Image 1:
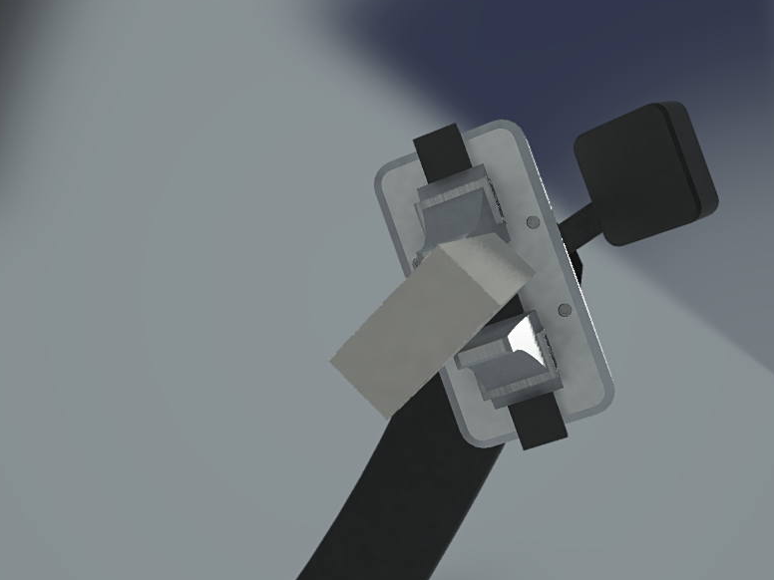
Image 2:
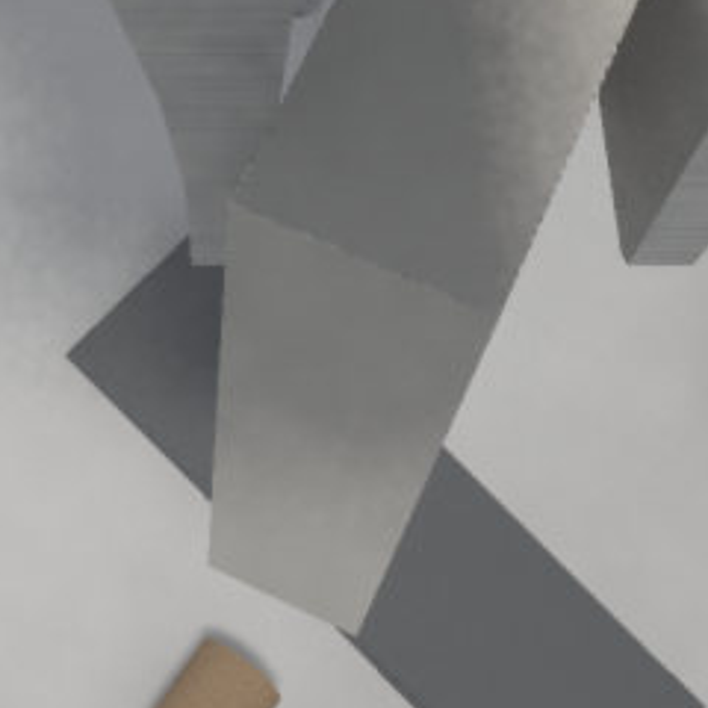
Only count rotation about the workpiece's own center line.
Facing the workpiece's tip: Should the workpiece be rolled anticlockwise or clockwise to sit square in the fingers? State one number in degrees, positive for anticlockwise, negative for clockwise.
-26

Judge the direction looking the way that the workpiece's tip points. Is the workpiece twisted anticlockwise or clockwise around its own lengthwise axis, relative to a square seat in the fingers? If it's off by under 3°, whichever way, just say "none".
Clockwise

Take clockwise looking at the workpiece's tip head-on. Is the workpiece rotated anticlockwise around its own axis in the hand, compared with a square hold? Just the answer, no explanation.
Yes

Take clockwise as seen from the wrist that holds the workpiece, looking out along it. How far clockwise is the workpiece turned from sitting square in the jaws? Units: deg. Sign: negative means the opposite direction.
26
